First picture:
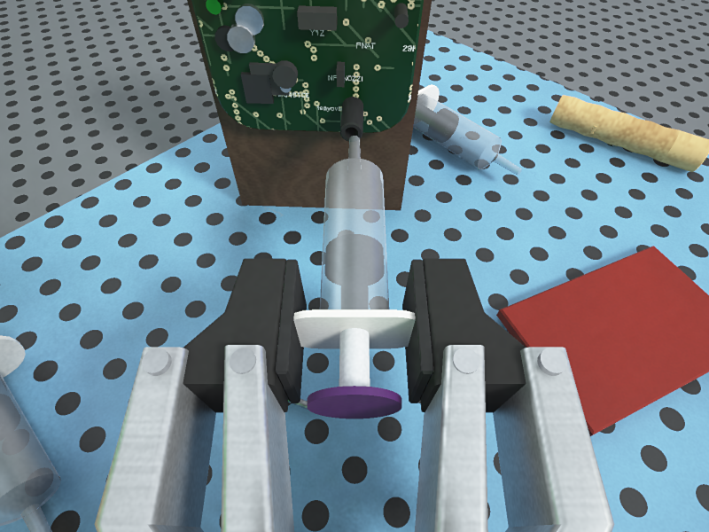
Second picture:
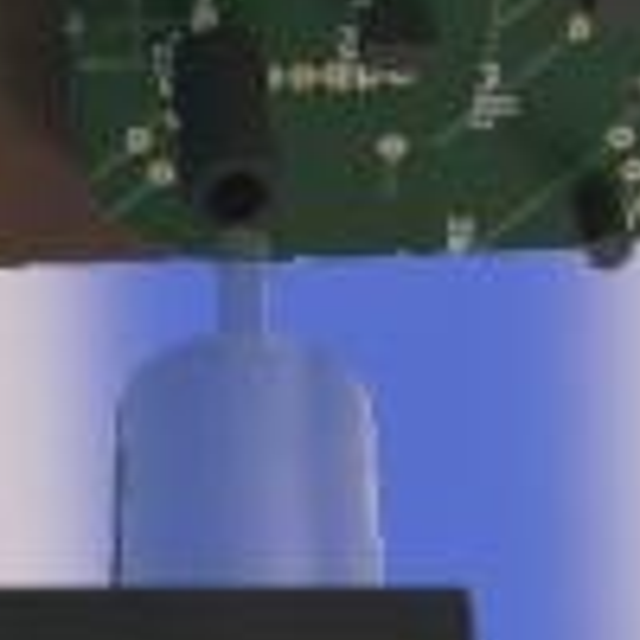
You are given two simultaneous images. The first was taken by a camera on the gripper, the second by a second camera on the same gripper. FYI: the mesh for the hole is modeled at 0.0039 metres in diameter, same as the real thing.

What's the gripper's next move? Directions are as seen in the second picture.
Tilt the grasped object's back end 5° right, pivoting on its tip. Move the grasped object 1 mm closer to the camera. Then slide it straight in.
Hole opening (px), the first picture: (351, 133)
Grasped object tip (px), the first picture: (354, 139)
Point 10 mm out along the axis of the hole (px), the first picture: (350, 155)
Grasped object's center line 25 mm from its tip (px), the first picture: (354, 208)
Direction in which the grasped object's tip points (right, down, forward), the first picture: [0.00, -0.85, 0.53]
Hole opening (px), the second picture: (235, 198)
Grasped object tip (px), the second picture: (241, 243)
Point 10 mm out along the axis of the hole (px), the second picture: (249, 307)
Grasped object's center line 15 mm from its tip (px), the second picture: (243, 421)
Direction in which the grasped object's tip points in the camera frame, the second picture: [0.00, -0.85, 0.53]
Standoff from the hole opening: 3 mm
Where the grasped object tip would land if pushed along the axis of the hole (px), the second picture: (237, 210)
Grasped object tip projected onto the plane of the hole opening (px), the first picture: (354, 132)

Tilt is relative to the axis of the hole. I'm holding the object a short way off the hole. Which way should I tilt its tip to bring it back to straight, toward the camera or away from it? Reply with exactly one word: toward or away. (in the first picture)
away

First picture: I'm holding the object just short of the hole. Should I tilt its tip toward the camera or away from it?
Away from the camera.
